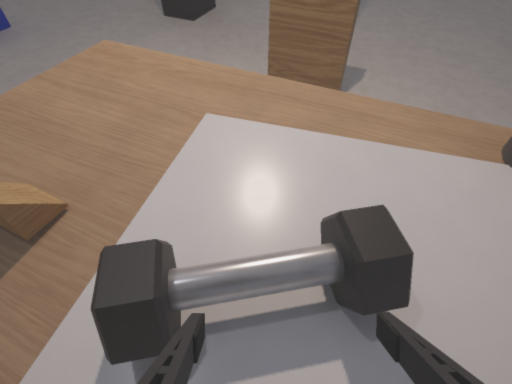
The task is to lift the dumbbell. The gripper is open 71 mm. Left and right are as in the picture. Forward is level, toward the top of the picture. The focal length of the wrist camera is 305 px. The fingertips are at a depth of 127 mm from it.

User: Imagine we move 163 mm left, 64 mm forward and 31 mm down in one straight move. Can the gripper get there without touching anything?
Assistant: No.
